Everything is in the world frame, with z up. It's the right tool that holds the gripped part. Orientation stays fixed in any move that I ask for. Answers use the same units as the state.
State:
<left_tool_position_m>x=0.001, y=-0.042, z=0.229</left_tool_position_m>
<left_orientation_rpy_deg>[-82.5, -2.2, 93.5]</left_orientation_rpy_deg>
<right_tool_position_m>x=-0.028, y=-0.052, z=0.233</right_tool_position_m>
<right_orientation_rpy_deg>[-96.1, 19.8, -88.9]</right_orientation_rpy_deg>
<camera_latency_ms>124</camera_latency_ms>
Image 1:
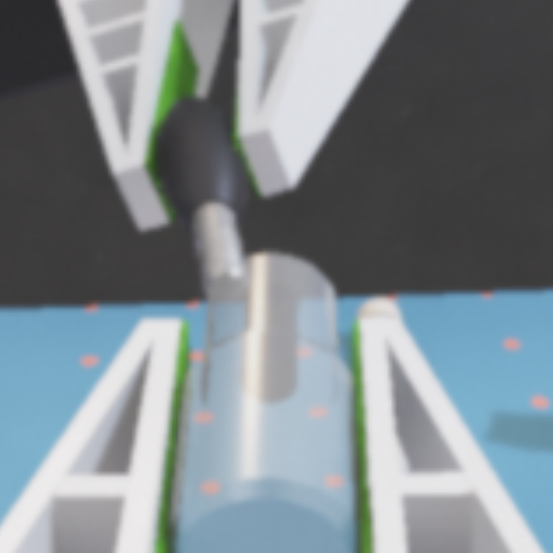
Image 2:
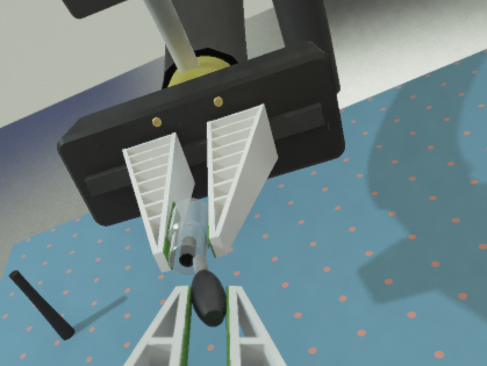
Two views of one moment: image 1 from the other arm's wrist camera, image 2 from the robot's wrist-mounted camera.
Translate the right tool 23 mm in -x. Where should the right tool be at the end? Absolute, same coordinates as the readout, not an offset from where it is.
x=-0.051, y=-0.052, z=0.233
